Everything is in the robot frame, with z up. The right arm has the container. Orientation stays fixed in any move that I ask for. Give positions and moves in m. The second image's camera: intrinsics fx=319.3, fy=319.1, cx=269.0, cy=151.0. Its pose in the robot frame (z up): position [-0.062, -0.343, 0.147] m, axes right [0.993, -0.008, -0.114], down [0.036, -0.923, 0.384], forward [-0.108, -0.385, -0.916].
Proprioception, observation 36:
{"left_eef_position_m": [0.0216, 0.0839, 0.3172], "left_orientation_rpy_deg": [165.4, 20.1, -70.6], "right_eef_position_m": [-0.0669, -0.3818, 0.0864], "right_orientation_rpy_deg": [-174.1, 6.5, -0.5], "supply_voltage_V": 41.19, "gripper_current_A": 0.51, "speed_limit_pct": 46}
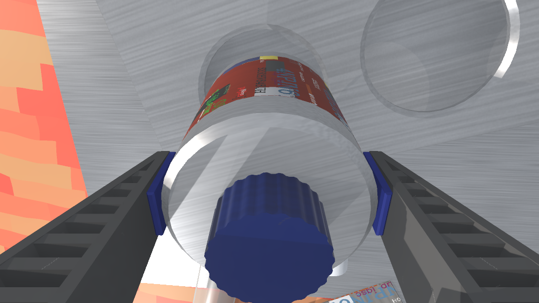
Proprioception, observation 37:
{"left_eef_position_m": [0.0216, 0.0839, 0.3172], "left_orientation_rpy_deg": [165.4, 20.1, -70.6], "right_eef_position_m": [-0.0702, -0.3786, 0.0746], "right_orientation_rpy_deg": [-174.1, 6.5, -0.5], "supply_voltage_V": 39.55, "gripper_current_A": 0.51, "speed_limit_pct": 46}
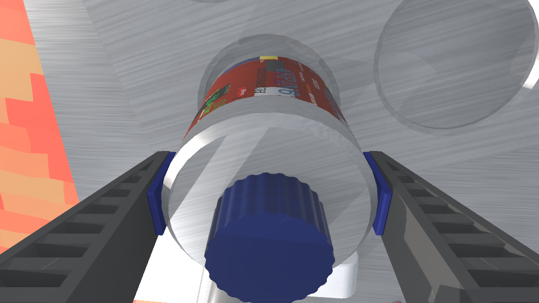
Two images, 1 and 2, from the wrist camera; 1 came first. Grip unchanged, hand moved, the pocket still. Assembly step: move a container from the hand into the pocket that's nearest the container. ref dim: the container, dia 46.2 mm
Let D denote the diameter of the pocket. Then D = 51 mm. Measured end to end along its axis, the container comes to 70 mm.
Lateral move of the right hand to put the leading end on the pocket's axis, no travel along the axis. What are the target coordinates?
[-0.0715, -0.3782, 0.0746]
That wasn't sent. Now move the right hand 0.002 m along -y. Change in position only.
[0.0000, -0.0020, 0.0000]
